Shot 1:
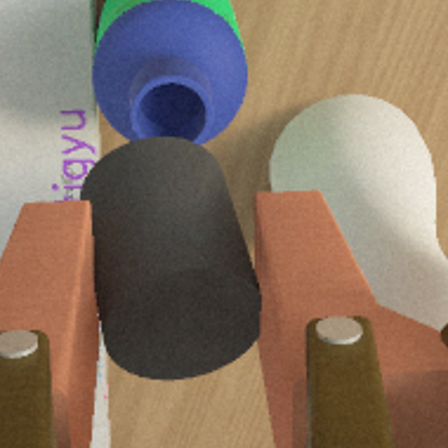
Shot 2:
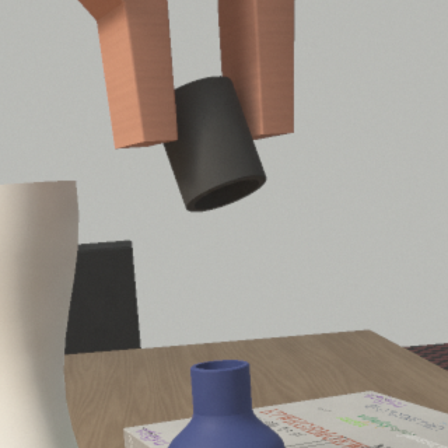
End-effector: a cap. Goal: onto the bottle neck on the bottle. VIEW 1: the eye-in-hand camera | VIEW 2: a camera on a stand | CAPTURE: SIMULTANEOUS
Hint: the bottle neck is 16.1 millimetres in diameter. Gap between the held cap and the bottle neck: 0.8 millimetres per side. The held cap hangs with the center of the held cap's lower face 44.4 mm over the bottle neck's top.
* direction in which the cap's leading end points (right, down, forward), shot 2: [0.33, 0.94, -0.06]
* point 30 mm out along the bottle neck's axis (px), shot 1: (174, 177)
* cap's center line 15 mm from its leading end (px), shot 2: (207, 140)
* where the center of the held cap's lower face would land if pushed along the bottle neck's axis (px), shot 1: (152, 97)
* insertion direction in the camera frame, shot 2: [0.08, 0.97, 0.22]
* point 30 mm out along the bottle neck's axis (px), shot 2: (212, 252)
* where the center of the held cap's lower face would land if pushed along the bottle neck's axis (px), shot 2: (237, 365)
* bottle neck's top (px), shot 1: (171, 116)
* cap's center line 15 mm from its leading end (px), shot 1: (169, 263)

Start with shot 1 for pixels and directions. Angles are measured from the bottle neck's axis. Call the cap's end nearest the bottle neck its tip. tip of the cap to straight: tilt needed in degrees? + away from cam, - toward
+19°

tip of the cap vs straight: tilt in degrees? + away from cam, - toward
-19°
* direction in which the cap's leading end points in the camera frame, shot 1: [-0.17, -0.65, 0.74]
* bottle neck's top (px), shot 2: (219, 364)

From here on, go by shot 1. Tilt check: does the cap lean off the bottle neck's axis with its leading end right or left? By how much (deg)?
9 deg left

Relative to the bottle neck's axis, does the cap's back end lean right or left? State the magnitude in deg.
9 deg right
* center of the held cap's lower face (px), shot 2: (226, 194)
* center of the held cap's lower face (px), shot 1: (152, 191)

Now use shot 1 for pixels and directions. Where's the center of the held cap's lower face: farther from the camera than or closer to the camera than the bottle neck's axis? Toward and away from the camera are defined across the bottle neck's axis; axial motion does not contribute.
closer
